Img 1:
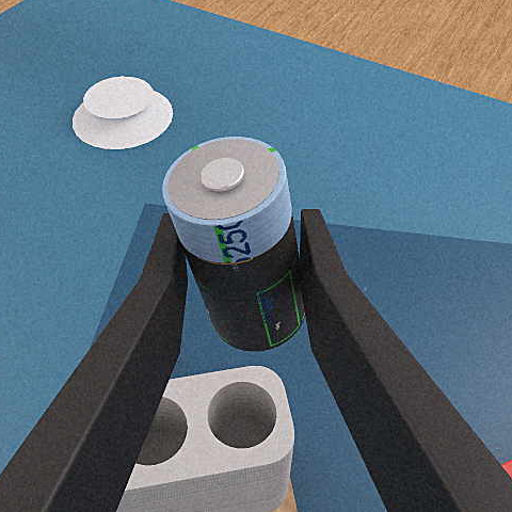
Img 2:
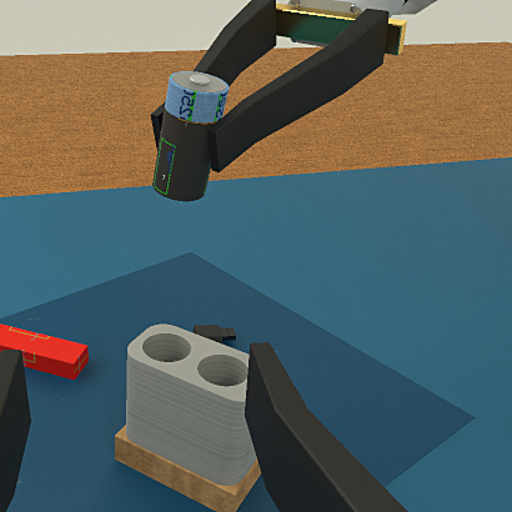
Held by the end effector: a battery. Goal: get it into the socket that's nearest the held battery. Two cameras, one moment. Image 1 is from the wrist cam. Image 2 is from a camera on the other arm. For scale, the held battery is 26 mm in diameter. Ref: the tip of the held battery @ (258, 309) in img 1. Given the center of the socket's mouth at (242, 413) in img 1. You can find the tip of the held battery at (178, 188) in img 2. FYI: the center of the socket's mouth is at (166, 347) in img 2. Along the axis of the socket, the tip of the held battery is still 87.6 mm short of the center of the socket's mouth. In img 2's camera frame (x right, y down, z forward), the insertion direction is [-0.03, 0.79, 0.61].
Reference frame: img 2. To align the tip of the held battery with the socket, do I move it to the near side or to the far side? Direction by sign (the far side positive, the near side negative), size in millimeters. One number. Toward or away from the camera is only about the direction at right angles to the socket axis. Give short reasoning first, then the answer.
Img 2: tip at (178, 188), socket at (166, 347)
Img 1: tip at (258, 309), socket at (242, 413)
Let g be the gap along the axis, d the offset away from img 2's camera, and s the offset to the right in img 2
s ≈ 0.8 mm
In img 2 it looks 77.1 mm out along the axis: 0.81 g + 0.59 d = 77.1
In img 1 it looks 26.6 mm out along the axis: 0.4 g - 0.74 d - 0.54 s = 26.6
Solving: g = 87.4 mm, d = 10.7 mm
Answer: -10.7

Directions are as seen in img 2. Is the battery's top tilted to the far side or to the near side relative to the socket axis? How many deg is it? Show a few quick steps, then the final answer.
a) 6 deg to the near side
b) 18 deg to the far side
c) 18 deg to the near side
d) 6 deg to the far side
If it were straight, the battery would be seen about 69° from end-on
It's seen about 63° from end-on
Its top leans 69 - 63 = 6° to the near side, so its tip points to the far side
Answer: a

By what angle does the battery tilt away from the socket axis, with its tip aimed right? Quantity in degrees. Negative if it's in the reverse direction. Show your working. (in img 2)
Tip at (178, 188)
50 mm back along its center line: (199, 81)
If it were straight, that would be at (186, 77)
The difference has a component of 13.4 px right
At about 2.32 px/mm, that's 13.4 / 2.32 = 5.8 mm
Its top leans asin(5.8 / 50) = 7° that way, so its tip points left
Answer: -7
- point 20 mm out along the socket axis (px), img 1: (241, 390)
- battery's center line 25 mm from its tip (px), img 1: (243, 251)
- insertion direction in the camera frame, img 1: [0.01, 0.66, 0.75]
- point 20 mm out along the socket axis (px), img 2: (168, 317)
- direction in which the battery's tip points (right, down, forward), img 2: [-0.13, 0.72, 0.68]
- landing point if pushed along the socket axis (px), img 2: (168, 336)
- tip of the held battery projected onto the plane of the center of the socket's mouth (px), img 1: (257, 435)

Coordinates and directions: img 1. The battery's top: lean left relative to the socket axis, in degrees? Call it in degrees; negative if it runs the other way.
9

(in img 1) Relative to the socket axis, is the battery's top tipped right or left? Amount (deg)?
left, 9 deg
